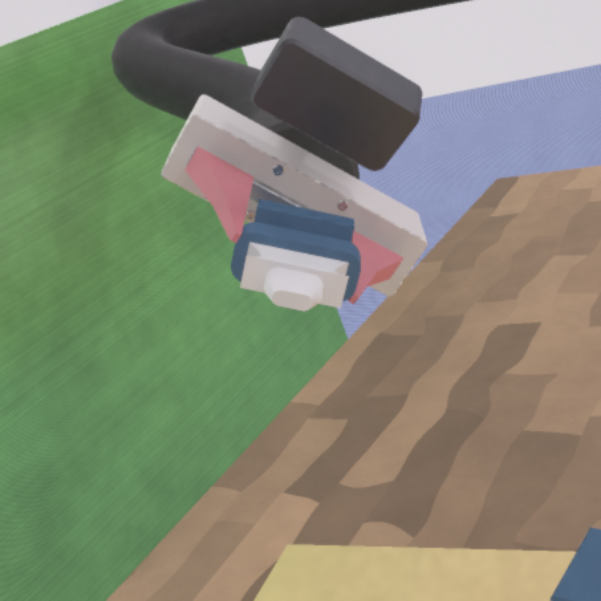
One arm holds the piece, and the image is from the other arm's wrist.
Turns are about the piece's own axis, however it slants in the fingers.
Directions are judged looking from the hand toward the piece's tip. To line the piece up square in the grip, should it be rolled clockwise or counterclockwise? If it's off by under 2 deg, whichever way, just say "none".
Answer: Counterclockwise
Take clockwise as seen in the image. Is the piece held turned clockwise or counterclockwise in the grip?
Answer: Counterclockwise
